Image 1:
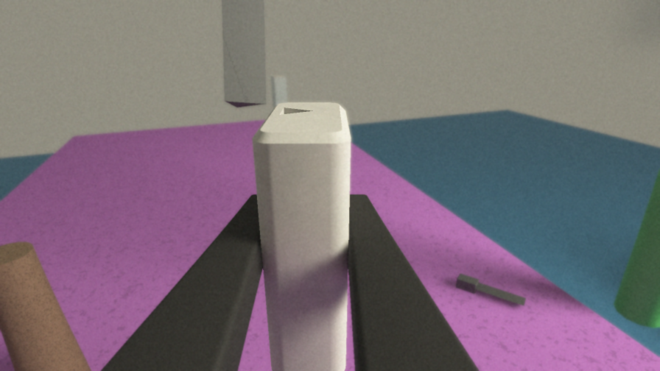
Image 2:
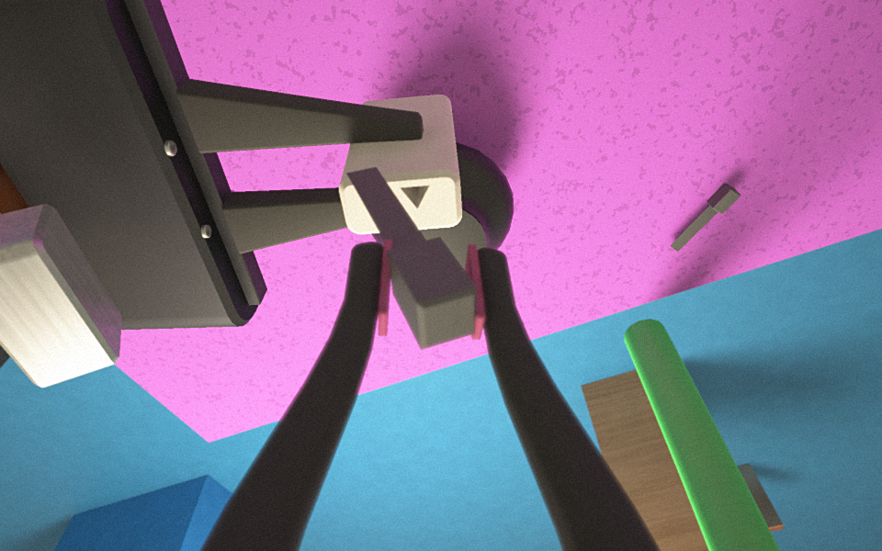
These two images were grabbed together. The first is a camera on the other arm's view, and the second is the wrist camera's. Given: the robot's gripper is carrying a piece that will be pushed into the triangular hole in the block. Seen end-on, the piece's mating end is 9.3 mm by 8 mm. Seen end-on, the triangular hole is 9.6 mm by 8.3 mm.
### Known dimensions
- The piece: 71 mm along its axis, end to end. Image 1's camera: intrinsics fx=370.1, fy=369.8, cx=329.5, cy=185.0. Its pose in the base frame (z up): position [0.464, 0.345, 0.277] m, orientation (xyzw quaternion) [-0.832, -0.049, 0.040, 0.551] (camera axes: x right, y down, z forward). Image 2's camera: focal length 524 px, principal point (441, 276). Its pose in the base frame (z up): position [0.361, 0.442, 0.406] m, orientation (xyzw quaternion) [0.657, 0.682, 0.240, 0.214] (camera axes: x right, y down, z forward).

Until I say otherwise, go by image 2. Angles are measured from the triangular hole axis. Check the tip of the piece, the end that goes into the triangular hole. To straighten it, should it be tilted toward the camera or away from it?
Toward the camera

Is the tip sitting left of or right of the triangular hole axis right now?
Left

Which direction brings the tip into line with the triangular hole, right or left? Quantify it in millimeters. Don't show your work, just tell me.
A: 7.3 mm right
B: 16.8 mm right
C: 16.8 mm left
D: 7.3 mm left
B

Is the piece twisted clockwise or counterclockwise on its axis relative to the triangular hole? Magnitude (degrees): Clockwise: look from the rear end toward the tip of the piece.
Clockwise, 2 degrees

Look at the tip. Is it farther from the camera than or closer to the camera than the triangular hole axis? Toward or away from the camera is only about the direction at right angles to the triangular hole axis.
Closer

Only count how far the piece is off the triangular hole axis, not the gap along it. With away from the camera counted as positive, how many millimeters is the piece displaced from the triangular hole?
-5.8 mm

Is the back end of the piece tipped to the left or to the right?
right
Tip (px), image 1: (242, 104)
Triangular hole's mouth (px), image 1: (292, 110)
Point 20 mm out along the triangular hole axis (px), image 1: (288, 29)
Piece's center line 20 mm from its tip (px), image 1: (240, 13)
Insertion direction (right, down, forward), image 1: [0.00, 0.92, 0.39]
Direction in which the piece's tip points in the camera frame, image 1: [0.01, 1.00, 0.06]
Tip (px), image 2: (362, 178)
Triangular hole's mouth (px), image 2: (415, 194)
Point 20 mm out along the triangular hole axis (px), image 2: (414, 228)
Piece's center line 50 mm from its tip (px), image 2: (416, 266)
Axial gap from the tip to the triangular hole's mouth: 4.5 mm
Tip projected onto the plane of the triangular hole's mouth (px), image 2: (363, 171)
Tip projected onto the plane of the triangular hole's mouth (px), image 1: (244, 124)

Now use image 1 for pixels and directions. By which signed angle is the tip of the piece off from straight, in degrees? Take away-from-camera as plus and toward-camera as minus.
-19°
